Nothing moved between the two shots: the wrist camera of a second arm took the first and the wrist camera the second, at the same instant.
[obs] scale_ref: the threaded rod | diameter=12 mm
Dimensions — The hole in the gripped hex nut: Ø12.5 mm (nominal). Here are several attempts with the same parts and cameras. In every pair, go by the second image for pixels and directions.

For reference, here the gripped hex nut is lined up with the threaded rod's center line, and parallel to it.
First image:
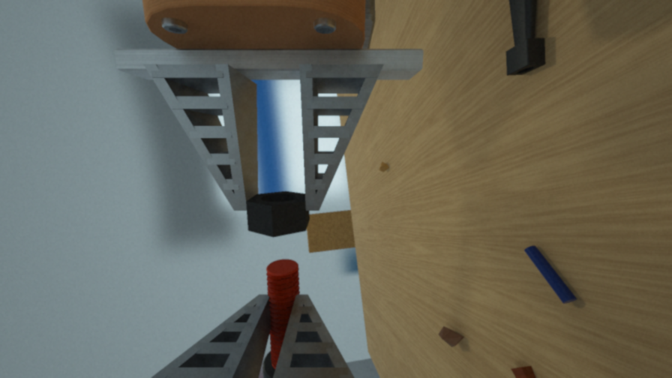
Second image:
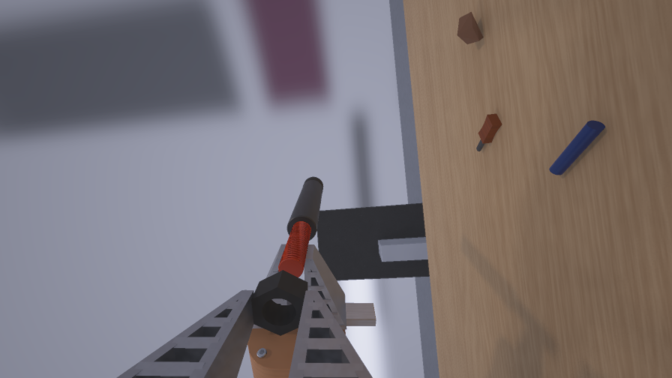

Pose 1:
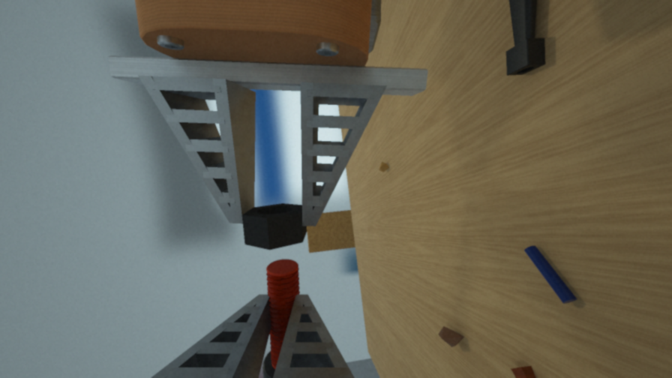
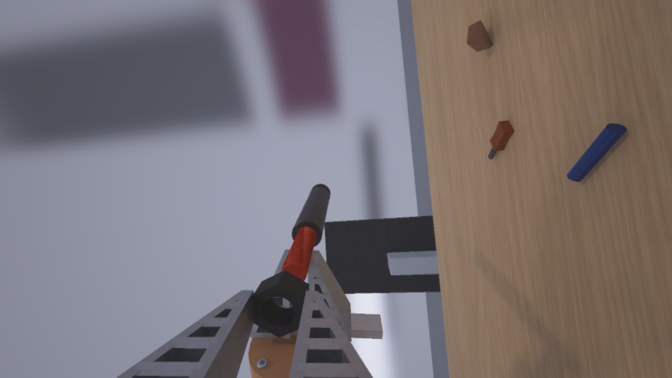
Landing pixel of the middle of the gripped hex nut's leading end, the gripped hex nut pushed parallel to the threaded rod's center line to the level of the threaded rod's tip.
(291,277)
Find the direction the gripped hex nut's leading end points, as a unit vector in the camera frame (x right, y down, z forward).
[0.07, -0.21, 0.97]
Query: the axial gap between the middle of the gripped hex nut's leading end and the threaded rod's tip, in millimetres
11

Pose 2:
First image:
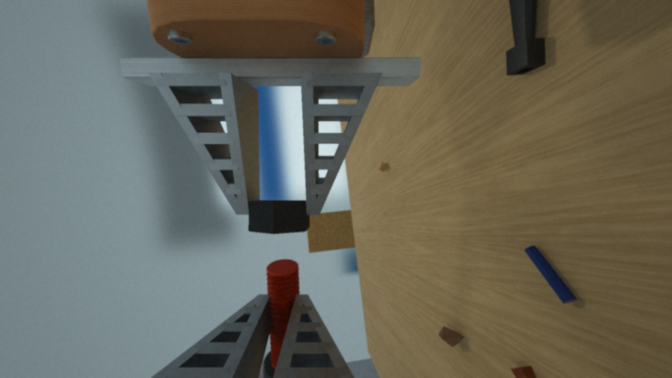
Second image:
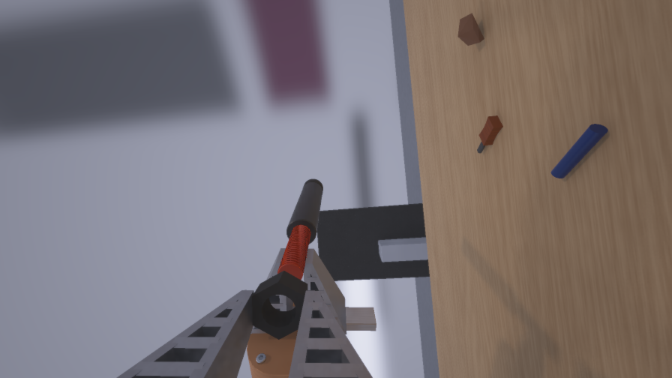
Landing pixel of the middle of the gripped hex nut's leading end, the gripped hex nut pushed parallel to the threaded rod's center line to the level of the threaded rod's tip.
(290,274)
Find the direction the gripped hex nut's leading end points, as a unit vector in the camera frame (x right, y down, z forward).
[-0.01, -0.09, 1.00]
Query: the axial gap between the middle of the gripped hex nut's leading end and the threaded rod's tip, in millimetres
14

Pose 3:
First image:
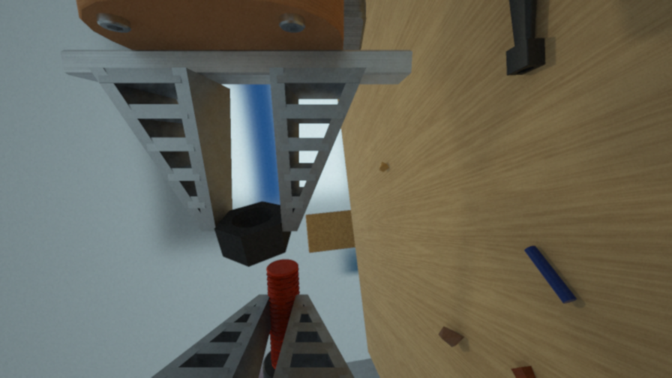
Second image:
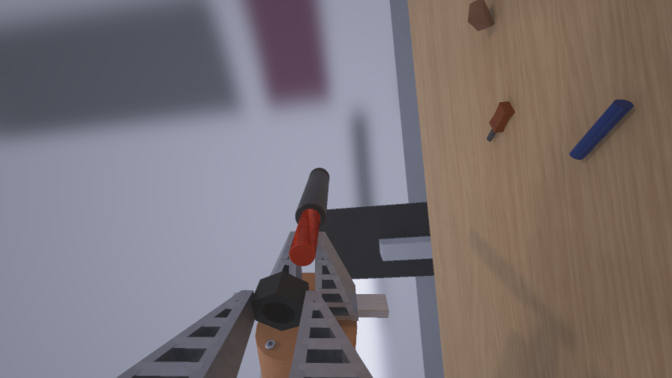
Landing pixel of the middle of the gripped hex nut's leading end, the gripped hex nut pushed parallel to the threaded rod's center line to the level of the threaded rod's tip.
(290,271)
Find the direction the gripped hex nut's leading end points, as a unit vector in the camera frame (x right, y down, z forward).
[0.08, -0.49, 0.87]
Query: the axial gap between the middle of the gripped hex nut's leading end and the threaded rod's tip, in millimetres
12

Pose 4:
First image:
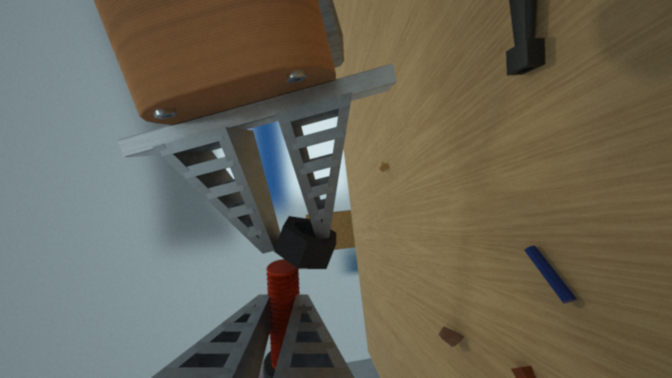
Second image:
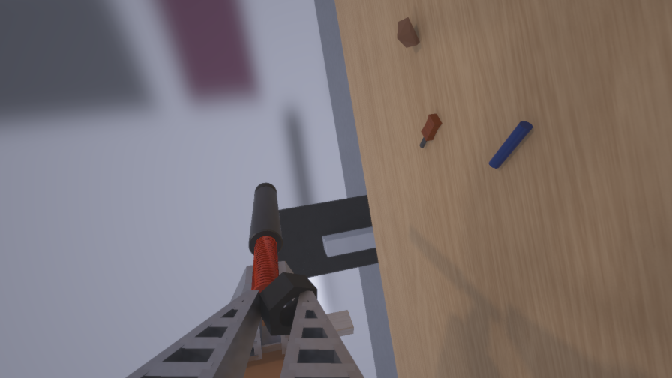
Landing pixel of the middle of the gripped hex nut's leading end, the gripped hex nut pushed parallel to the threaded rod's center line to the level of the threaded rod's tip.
(283,288)
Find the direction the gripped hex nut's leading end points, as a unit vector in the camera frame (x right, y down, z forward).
[-0.57, -0.27, 0.77]
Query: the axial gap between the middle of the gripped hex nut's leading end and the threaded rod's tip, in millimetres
4

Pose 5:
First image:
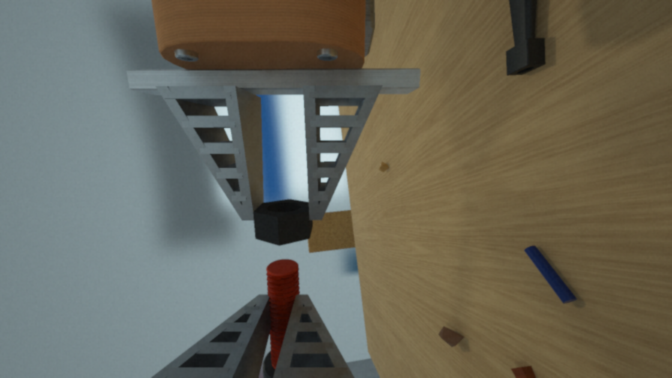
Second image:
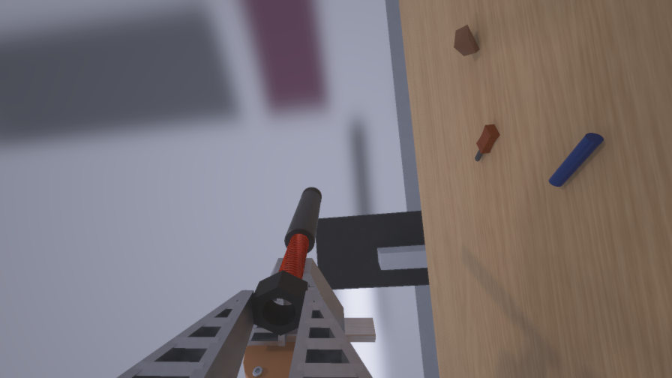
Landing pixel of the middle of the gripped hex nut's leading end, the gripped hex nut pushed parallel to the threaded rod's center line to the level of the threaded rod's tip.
(288,276)
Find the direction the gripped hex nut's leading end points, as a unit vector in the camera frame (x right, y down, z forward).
[0.00, -0.31, 0.95]
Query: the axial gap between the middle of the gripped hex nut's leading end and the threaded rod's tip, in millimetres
11
